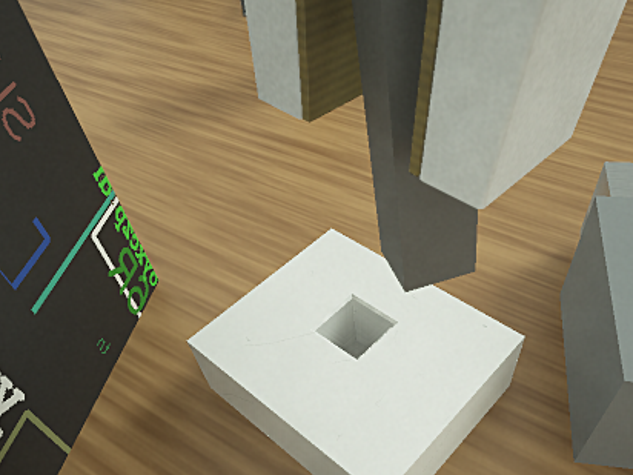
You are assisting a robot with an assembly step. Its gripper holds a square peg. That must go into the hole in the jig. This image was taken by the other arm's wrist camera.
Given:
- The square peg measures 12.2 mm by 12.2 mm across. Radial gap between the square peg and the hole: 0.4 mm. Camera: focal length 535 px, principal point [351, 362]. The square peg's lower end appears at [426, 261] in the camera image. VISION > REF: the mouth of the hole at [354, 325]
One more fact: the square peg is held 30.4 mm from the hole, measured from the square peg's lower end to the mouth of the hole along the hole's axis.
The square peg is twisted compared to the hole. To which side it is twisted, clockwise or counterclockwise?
Clockwise
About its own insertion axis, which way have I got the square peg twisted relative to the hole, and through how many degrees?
Clockwise, through 31 degrees.
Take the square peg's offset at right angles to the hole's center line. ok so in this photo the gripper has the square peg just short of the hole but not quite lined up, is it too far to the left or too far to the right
too far to the right
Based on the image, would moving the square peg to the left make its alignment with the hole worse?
No
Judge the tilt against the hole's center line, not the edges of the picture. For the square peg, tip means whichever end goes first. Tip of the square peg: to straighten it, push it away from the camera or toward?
Away
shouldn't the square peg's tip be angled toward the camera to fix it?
no
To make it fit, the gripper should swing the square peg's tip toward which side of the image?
Left
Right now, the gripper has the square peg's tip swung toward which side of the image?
Right
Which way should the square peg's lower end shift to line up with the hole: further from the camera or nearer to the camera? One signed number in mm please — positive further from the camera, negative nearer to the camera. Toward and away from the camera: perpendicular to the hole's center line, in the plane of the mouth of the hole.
11
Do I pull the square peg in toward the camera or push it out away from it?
Push it out away from the camera, 11 mm.
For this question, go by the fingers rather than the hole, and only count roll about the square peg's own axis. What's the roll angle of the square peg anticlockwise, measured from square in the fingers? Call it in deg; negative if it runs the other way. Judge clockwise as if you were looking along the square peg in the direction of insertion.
-31
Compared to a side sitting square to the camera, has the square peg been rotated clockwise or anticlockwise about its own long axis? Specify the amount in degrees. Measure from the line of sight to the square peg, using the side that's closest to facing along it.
anticlockwise, 20°
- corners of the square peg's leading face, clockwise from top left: [381, 251], [445, 232], [475, 271], [405, 292]
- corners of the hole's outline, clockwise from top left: [314, 329], [352, 296], [394, 322], [356, 358]
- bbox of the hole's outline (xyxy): [314, 296, 394, 358]
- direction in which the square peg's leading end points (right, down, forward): [0.14, 0.67, 0.73]
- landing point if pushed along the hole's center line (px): [419, 365]
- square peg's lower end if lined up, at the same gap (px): [344, 220]
